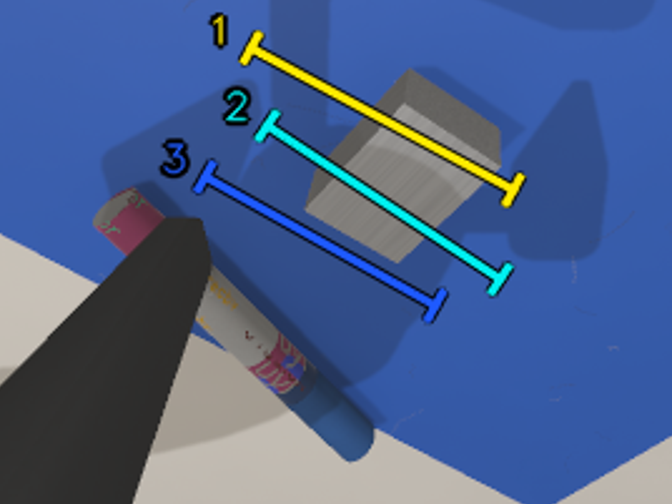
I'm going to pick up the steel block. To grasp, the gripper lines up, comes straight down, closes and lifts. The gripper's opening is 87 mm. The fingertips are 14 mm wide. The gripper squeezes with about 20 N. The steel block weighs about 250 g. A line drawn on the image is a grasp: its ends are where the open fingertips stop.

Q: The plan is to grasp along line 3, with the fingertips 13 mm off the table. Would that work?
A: No
